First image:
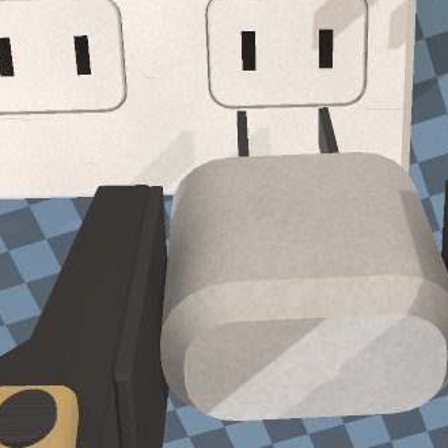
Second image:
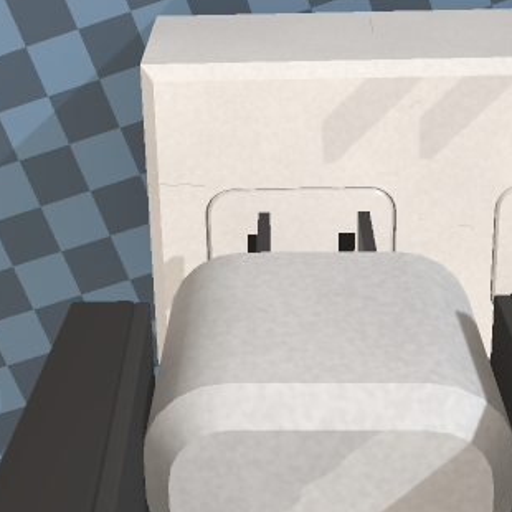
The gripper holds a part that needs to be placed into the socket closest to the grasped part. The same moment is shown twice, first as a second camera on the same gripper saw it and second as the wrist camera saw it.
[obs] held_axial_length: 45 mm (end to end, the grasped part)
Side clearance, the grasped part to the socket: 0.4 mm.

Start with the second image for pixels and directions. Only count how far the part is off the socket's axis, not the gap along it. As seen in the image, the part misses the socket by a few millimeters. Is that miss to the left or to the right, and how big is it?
To the right, 2.0 mm

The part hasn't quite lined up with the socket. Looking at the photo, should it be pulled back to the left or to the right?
It should be pulled back to the left.

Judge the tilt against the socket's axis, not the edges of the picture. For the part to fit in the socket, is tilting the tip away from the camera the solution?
No

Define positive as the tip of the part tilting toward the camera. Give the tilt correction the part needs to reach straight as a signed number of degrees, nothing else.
1.7

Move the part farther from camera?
Yes
